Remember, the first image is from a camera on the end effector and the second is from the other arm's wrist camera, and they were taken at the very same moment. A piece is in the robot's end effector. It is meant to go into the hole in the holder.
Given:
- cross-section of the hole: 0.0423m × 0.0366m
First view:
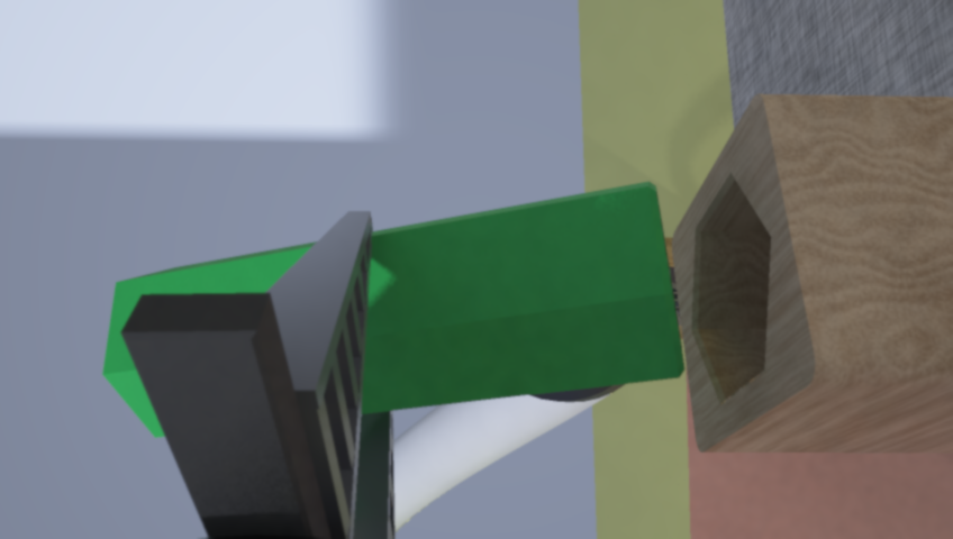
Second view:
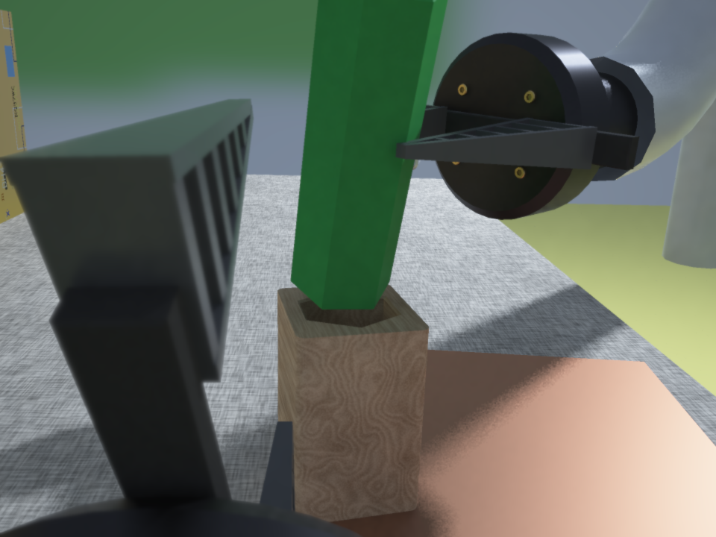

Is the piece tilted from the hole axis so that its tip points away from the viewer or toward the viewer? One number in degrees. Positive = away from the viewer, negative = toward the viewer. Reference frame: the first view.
-17

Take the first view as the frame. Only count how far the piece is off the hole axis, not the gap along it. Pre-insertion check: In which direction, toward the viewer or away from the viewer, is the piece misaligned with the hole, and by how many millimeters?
Away from the viewer, 1 mm

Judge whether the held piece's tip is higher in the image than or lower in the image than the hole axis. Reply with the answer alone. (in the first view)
Higher

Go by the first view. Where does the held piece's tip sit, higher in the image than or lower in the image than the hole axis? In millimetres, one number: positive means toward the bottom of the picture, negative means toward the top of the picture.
-3
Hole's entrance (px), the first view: (725, 290)
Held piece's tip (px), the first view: (669, 273)
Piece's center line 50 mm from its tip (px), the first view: (424, 310)
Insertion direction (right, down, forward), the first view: [1.00, 0.01, 0.03]
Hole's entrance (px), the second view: (348, 307)
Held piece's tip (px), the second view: (340, 283)
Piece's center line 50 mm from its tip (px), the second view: (357, 172)
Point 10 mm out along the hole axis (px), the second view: (348, 284)
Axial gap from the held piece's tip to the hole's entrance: 10 mm
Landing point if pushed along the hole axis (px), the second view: (339, 307)
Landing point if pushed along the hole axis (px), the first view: (723, 273)

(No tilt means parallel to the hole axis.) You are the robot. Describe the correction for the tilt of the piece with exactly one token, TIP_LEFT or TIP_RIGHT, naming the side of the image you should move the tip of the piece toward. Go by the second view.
TIP_RIGHT

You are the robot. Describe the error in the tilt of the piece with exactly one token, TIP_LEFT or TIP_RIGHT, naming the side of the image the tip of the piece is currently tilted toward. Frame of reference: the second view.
TIP_LEFT
